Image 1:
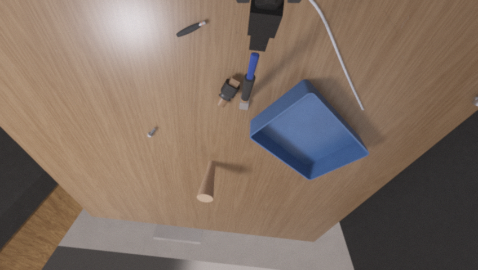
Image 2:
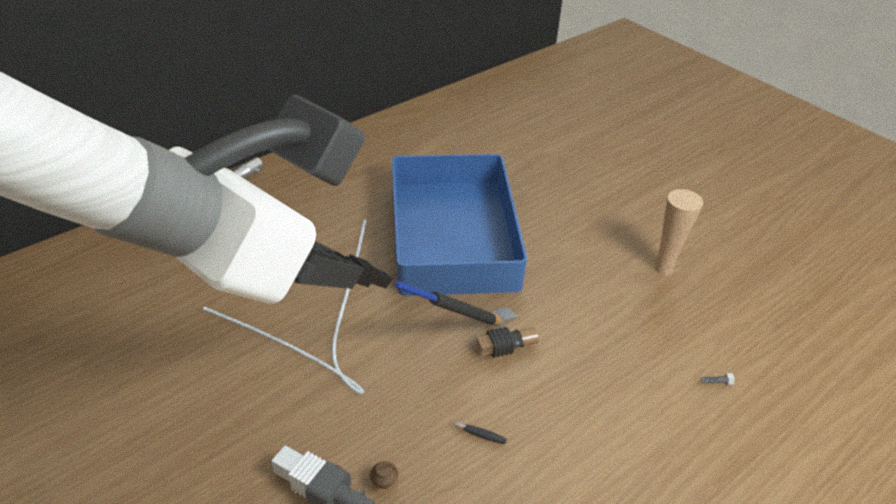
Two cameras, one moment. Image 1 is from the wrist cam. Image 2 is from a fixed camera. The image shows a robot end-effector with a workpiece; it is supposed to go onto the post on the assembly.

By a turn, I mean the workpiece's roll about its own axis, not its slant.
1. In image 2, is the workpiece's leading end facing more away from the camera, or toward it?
away
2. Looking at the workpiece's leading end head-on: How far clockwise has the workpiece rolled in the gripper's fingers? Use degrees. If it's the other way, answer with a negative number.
-6
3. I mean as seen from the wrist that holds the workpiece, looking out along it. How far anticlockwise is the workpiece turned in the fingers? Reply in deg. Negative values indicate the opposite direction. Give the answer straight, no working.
-6
